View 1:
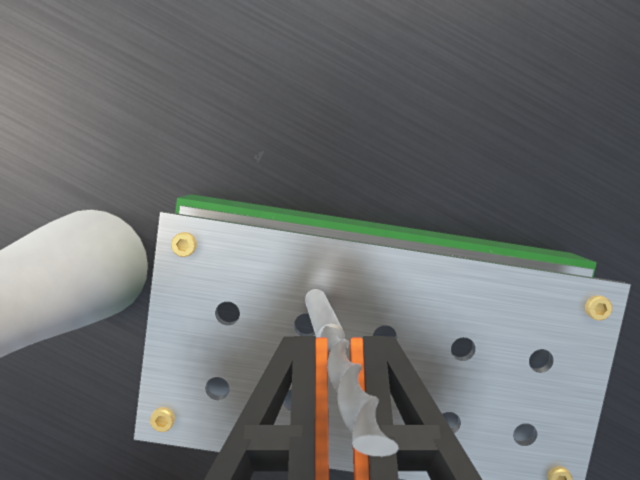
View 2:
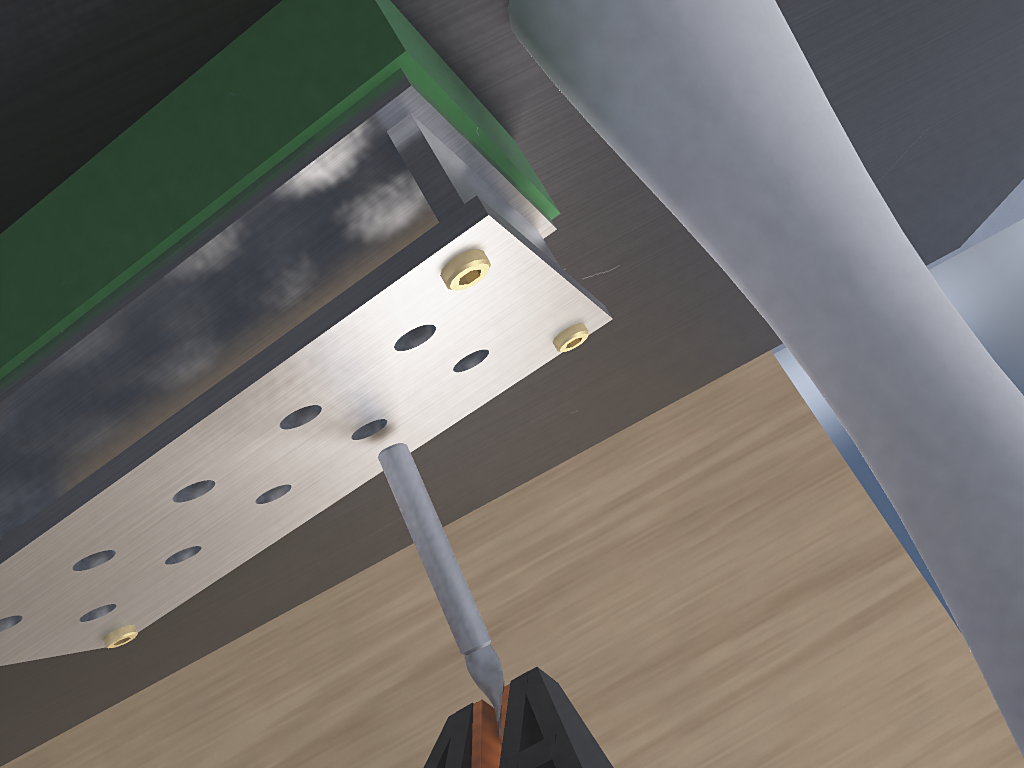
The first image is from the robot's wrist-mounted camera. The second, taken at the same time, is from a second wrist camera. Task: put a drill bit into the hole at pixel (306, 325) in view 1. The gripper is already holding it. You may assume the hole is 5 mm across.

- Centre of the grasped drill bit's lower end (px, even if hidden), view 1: x=315, y=299
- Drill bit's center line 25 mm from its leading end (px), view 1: x=329, y=332
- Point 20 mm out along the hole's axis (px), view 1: x=302, y=359
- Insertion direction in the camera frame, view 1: [0.01, -0.14, 0.99]
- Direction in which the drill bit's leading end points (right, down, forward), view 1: [-0.09, -0.10, 0.99]
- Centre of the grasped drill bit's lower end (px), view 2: x=391, y=448
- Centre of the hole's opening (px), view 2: x=369, y=429
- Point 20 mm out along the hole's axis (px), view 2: x=441, y=570
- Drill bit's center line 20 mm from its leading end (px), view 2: x=451, y=589
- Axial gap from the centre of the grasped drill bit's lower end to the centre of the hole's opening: 1.7 mm
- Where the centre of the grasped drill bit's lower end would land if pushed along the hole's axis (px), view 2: x=385, y=437
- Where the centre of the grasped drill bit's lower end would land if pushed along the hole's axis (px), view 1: x=315, y=297
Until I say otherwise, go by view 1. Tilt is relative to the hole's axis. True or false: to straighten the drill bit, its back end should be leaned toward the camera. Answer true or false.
false
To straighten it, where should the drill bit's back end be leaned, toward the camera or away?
It should be leaned away from the camera.
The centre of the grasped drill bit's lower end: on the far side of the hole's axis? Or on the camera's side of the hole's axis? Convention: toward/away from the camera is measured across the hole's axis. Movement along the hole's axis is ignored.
Camera's side
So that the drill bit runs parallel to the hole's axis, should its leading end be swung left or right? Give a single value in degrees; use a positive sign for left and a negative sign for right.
-5.5
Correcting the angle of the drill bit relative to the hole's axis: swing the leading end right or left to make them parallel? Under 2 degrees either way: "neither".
Right
